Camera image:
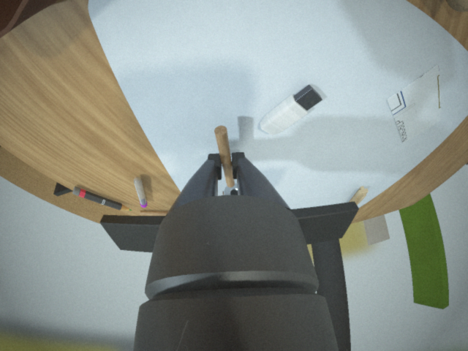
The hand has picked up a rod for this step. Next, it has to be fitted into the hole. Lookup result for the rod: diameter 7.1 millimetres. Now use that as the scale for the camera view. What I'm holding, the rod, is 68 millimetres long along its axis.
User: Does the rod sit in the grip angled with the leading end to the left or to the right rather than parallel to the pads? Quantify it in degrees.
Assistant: right, 3 degrees
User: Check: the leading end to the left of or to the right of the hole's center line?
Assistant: left
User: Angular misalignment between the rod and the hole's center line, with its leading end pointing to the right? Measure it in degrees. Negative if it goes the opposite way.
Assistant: 3
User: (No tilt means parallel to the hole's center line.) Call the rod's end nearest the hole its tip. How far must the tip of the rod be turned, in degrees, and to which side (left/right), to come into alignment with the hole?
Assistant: 3 degrees, left
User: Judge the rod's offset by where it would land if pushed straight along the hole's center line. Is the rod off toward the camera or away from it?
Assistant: away
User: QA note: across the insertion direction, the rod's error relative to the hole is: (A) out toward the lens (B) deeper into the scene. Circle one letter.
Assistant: B
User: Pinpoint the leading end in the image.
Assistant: (230, 183)
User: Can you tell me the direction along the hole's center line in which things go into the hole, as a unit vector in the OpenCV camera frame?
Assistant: [0.01, 0.48, 0.88]
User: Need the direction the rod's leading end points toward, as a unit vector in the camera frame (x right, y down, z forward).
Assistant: [0.07, 0.48, 0.88]
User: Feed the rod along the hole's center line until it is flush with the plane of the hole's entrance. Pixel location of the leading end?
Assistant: (230, 190)
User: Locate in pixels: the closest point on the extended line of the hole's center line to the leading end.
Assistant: (234, 186)
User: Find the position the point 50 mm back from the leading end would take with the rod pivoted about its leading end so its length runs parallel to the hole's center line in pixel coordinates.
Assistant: (228, 149)
